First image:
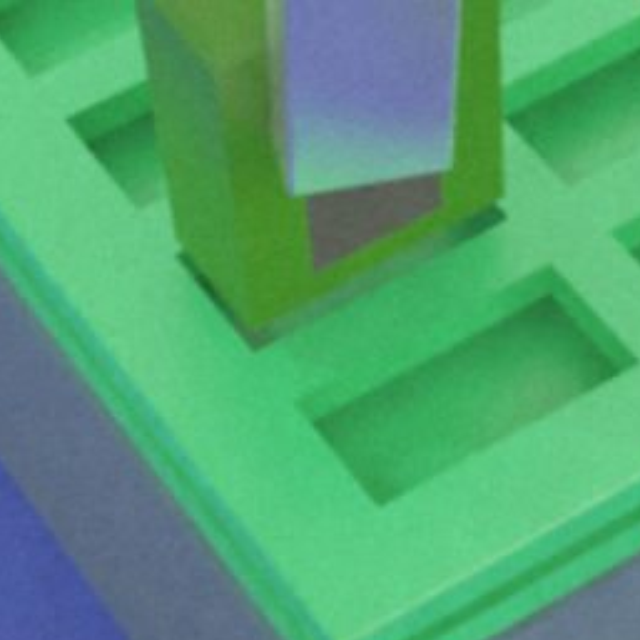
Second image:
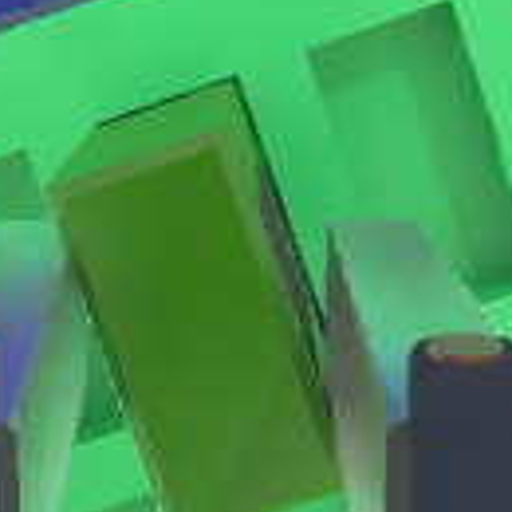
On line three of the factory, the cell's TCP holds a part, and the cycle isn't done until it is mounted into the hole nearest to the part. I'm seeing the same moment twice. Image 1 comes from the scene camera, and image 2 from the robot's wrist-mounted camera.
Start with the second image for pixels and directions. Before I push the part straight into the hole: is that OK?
Yes. It's lined up and straight, so slide it straight in.
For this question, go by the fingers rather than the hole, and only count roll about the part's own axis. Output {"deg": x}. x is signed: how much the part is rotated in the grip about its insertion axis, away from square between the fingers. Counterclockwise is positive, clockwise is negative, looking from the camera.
{"deg": 19}
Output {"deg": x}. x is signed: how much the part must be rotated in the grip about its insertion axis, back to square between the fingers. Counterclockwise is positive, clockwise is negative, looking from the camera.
{"deg": -19}
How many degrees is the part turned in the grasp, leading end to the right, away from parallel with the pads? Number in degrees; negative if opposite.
1
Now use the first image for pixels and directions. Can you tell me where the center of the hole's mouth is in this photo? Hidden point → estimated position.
(342, 236)
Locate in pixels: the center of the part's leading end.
(340, 225)
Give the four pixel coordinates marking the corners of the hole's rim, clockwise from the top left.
(173, 254), (425, 125), (510, 218), (253, 353)
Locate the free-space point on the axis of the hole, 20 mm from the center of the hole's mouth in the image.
(330, 104)
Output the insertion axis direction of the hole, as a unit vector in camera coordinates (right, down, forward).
[0.04, 0.55, 0.83]
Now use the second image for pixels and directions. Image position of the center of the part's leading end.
(211, 244)
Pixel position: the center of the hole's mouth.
(215, 240)
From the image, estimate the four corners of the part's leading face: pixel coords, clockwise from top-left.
(107, 136), (224, 94), (315, 350), (199, 391)
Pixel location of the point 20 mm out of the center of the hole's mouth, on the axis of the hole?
(211, 283)
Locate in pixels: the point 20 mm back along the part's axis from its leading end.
(206, 286)
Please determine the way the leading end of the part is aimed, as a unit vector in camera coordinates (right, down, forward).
[-0.01, -0.07, 1.00]
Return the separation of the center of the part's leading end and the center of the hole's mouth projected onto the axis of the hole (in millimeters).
2.2
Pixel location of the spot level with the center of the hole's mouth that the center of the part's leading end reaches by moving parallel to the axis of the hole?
(212, 239)
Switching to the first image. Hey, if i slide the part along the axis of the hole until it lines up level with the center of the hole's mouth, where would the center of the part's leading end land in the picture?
(341, 239)
